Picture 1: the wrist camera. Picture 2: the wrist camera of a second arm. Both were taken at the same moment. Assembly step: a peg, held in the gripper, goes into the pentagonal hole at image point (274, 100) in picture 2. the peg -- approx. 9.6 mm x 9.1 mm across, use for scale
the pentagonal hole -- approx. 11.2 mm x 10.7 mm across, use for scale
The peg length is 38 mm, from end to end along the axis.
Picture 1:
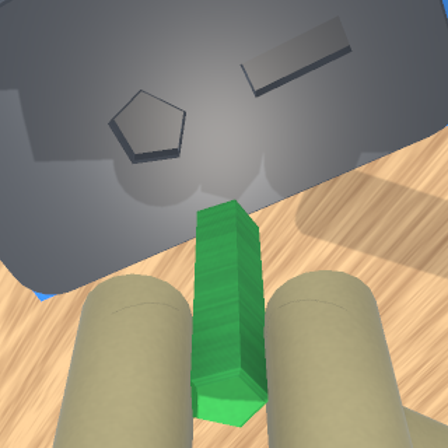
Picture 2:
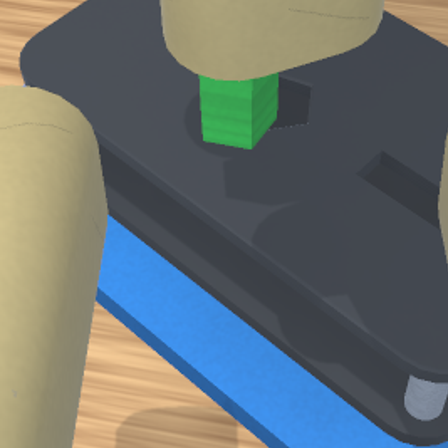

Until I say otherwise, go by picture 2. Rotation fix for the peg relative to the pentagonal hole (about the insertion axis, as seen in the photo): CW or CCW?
CCW
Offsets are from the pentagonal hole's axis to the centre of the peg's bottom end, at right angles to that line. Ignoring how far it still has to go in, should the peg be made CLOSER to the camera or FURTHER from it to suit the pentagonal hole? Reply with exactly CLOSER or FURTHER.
FURTHER
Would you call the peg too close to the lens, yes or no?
Yes
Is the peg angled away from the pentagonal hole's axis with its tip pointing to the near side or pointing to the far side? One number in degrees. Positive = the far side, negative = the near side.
0
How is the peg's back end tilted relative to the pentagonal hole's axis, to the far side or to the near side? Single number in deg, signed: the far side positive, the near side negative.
0
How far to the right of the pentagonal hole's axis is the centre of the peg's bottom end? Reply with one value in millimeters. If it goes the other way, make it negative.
-5
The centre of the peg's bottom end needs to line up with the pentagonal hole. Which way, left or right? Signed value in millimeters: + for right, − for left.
5
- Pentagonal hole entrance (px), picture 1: [149, 129]
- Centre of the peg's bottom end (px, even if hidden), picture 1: [225, 225]
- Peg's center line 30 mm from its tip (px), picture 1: [226, 357]
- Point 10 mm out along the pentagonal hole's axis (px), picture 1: [144, 160]
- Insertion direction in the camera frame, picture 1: [0.02, -0.66, 0.75]
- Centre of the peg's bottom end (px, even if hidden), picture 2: [235, 124]
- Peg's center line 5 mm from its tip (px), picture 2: [235, 95]
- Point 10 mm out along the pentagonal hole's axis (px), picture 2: [276, 47]
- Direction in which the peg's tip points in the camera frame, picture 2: [0.01, 0.61, 0.79]
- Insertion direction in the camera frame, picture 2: [0.01, 0.61, 0.79]
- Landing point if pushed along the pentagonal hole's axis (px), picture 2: [235, 181]
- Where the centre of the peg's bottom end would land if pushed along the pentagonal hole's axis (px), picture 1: [224, 189]
